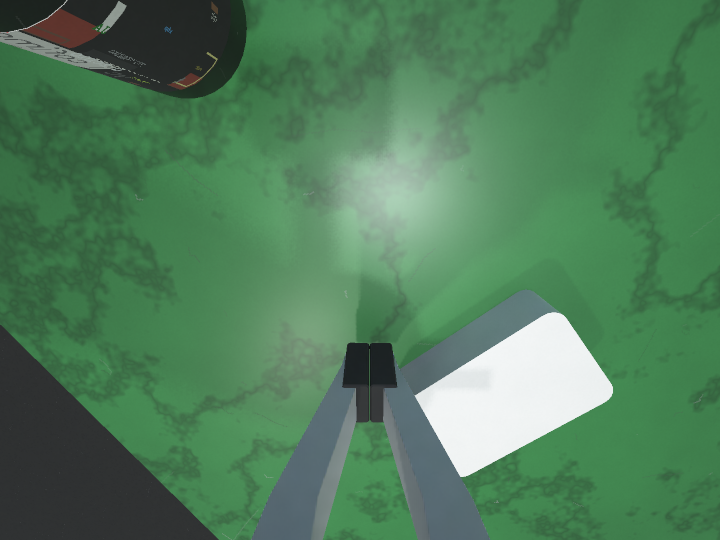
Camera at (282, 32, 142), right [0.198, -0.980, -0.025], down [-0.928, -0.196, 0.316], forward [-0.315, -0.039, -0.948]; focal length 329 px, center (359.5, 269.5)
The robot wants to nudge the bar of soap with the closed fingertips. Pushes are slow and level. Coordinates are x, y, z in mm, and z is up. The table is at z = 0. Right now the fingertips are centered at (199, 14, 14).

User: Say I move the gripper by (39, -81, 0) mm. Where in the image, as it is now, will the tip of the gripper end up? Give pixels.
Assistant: (575, 316)

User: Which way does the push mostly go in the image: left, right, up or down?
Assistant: right

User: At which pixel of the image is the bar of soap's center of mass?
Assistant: (492, 384)

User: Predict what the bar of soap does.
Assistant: It slides, and turns clockwise by about 20° (seen from above).
